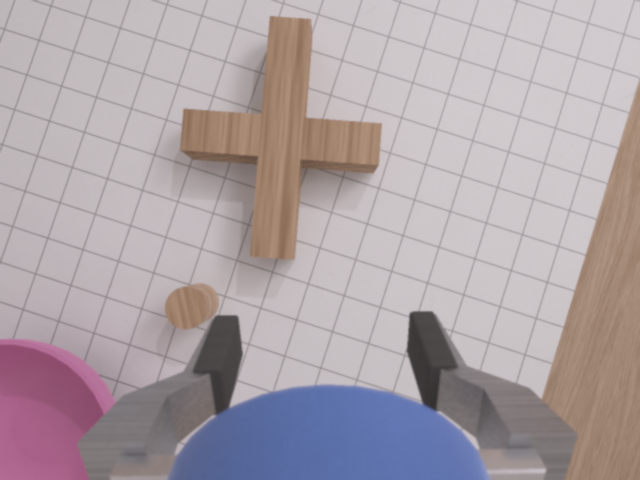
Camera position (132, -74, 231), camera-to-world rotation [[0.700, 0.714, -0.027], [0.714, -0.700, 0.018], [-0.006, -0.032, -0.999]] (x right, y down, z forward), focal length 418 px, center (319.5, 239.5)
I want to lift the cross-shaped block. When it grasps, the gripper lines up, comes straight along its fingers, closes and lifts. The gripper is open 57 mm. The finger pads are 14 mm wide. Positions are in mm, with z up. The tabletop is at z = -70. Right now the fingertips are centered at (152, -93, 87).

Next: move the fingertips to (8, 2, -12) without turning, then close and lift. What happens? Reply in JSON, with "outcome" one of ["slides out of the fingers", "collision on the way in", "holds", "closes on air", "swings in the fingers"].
{"outcome": "closes on air"}

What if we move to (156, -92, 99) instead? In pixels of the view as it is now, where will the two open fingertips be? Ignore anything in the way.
(243, 348) and (424, 345)

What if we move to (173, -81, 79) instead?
(308, 350) and (466, 347)
